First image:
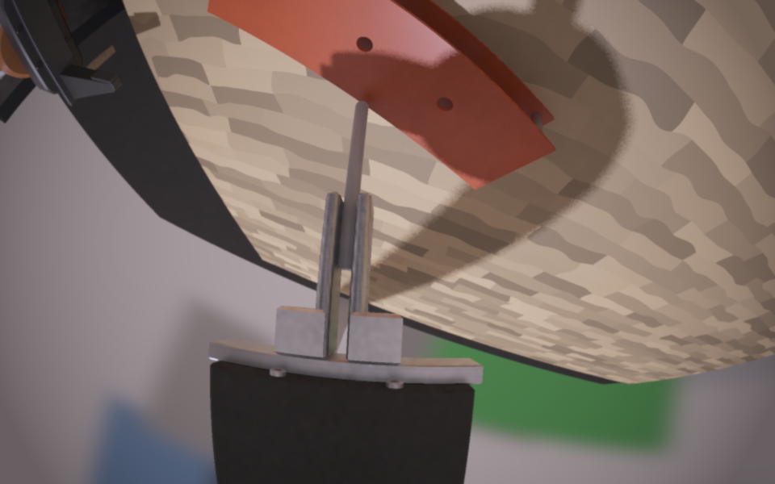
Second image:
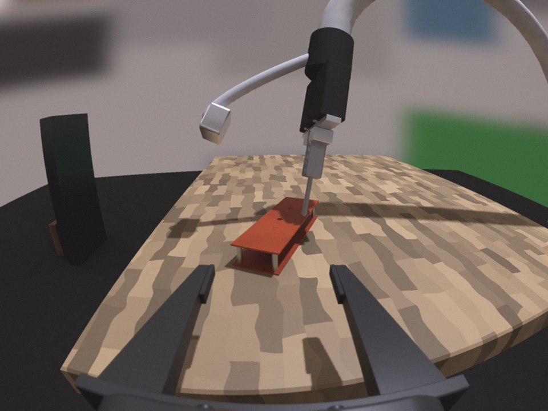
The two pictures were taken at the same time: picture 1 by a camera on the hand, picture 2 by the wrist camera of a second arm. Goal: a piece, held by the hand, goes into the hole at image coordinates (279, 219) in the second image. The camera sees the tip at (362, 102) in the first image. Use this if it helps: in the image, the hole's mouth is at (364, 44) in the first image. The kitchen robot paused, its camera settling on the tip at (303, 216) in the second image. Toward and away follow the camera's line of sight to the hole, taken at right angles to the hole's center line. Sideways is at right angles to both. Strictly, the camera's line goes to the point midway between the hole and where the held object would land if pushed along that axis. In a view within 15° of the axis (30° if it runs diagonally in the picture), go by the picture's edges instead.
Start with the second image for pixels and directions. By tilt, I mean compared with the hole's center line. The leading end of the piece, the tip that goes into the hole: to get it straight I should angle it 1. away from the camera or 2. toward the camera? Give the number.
1

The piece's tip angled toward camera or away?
toward

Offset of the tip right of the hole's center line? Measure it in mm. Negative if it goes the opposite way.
+24.9

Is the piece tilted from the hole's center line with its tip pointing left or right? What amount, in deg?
left, 10°

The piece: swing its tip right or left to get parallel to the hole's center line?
right

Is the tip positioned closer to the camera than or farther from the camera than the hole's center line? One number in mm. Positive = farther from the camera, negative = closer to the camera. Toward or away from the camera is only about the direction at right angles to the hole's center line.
+4.9

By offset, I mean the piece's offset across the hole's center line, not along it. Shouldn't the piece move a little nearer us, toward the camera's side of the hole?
Yes
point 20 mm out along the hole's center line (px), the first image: (338, 72)
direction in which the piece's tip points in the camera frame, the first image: [0.05, -0.97, 0.22]
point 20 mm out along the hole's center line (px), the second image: (279, 200)
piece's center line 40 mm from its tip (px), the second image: (310, 179)
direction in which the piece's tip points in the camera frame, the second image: [-0.18, 0.98, 0.01]
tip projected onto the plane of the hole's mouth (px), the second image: (303, 217)
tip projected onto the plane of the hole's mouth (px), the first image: (364, 99)
